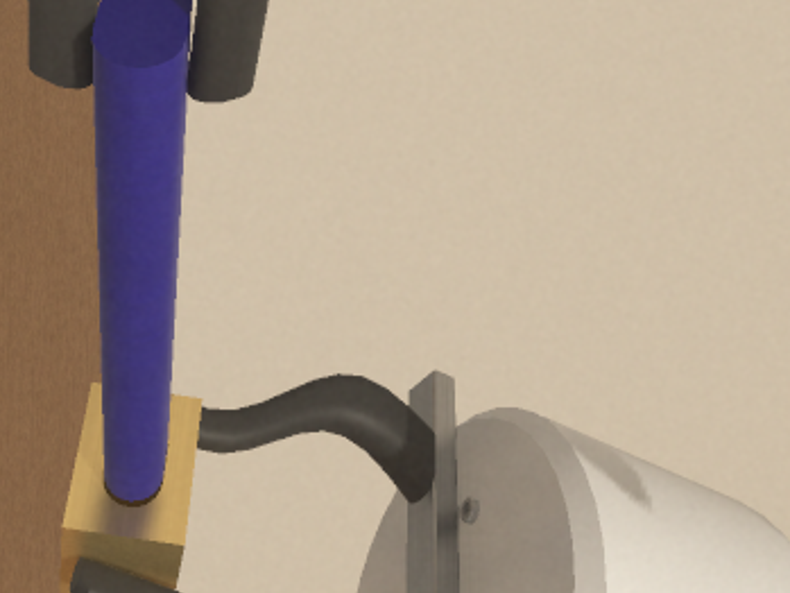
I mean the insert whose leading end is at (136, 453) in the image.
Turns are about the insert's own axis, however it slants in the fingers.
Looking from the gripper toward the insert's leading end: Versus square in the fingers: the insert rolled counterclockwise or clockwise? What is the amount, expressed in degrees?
clockwise, 3°
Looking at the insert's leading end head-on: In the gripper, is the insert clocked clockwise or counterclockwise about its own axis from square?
counterclockwise
